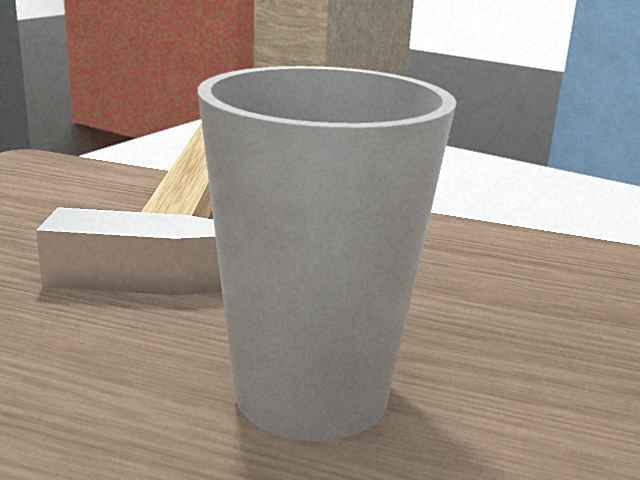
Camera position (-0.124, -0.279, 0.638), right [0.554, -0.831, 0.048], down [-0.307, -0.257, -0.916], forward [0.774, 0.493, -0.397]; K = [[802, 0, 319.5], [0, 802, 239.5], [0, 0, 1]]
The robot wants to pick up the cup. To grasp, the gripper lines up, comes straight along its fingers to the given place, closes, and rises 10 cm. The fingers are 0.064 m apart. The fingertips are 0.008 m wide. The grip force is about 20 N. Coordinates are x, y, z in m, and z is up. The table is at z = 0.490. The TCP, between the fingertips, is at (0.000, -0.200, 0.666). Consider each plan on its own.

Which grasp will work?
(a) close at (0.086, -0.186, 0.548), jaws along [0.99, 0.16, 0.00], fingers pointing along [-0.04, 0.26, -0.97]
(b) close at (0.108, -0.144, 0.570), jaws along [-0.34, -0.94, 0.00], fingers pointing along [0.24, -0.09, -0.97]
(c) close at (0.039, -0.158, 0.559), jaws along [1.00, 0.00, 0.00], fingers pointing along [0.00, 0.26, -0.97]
(c)
